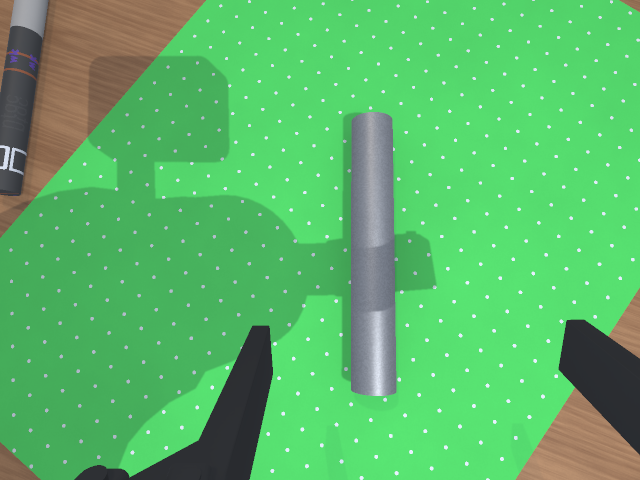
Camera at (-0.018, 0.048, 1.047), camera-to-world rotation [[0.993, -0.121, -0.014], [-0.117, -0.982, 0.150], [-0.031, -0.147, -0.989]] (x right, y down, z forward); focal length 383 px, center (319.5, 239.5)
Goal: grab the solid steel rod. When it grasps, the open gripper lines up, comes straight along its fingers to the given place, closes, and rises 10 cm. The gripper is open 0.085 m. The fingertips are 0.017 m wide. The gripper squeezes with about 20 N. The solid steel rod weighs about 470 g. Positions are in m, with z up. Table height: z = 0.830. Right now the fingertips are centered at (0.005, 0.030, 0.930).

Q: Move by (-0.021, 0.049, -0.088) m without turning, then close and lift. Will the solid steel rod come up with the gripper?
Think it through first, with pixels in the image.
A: Open fingertips: (249, 239) and (405, 236)
Their height above the table: 0.012 m
Way in: clear.
The fingers overlap it by 0.016 m from their tips.
Width at the pads: 0.022 m
Once gripped, the pads press on it head-on.
Weight: about 470 g
Center of mass: (372, 249)
The pads can hold that.
Answer: Yes

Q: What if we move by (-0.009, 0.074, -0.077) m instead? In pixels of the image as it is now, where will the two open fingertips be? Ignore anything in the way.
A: (264, 188) and (426, 183)

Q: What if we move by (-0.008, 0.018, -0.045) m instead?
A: (266, 293) and (470, 289)

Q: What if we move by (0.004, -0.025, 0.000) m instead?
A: (294, 438) and (596, 435)

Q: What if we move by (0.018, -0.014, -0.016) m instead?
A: (336, 380) and (596, 376)
